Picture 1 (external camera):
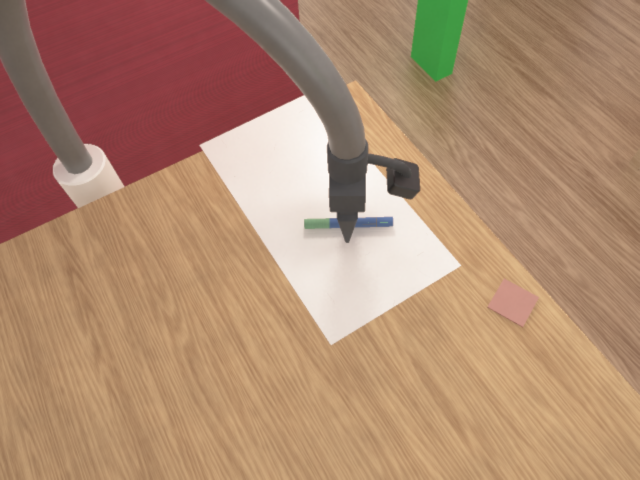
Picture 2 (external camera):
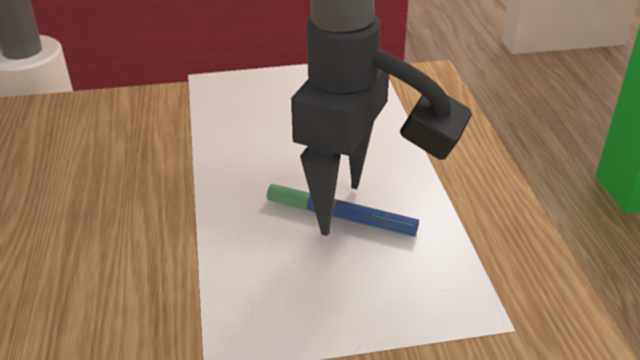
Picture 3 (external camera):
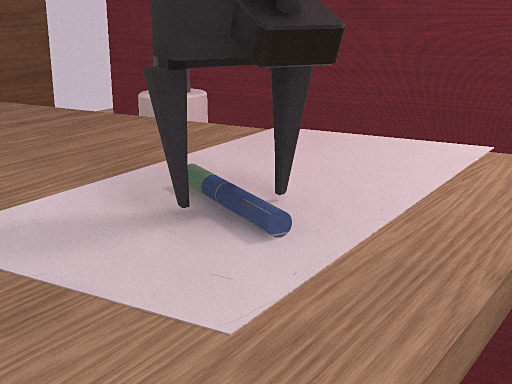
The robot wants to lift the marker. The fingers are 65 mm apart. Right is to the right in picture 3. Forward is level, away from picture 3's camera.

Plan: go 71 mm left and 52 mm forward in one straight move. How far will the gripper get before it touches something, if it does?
About 61 mm
